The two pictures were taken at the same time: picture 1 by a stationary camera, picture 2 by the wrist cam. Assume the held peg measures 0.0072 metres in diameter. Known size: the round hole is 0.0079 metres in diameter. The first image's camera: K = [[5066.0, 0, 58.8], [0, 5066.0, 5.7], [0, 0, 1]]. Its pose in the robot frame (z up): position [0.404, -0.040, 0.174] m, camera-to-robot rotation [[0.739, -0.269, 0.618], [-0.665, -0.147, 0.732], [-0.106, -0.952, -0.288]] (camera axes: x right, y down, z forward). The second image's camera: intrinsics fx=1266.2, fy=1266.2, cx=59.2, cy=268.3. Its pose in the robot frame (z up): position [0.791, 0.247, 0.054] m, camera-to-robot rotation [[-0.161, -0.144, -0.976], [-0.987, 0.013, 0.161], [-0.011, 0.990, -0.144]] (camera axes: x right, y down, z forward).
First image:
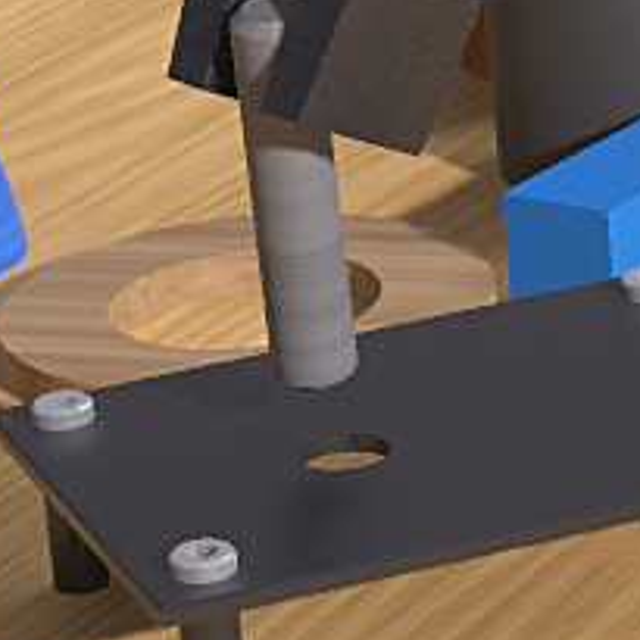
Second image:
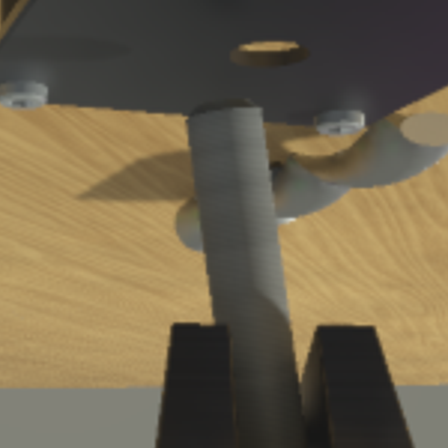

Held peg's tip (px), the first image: [315, 375]
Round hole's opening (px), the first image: [344, 451]
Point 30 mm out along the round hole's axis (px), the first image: [311, 109]
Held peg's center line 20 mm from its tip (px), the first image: [291, 168]
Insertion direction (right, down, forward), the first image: [0.11, 0.95, 0.29]
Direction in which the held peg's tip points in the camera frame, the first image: [0.12, 0.88, 0.46]
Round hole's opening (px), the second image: [268, 55]
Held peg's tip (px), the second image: [221, 103]
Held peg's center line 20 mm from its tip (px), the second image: [250, 311]
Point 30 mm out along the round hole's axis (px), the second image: [273, 365]
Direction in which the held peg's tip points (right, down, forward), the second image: [-0.13, -0.99, 0.03]
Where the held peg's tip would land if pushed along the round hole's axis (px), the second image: [220, 51]
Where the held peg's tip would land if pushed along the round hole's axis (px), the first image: [321, 432]
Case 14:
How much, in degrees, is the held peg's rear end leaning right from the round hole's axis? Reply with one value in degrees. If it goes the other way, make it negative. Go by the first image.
-1
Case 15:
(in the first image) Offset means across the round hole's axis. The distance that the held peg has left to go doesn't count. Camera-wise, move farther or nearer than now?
Nearer
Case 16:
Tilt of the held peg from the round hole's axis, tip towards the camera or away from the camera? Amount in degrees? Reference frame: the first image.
11° away
